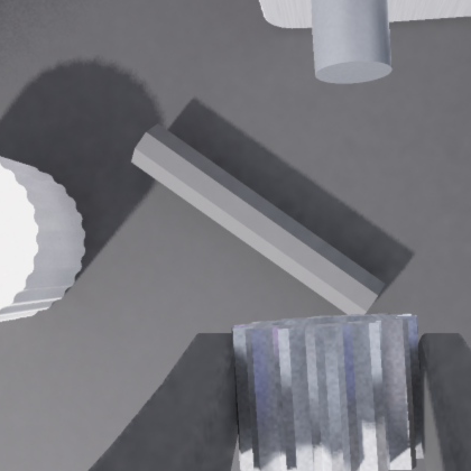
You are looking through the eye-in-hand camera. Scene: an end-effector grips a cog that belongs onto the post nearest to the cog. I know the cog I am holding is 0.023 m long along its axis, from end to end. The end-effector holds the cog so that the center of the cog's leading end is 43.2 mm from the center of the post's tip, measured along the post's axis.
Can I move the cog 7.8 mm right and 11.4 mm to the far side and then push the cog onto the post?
Yes. It's already straight, so go ahead.
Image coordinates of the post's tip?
[353, 72]
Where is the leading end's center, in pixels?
[324, 320]
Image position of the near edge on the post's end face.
[354, 61]
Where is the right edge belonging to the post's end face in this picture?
[391, 70]
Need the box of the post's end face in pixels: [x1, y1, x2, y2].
[315, 61, 391, 83]
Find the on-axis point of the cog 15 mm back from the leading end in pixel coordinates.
[329, 411]
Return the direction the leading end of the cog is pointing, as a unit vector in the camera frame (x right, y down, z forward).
[-0.06, -1.00, 0.00]
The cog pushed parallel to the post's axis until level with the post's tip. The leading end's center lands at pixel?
[306, 56]
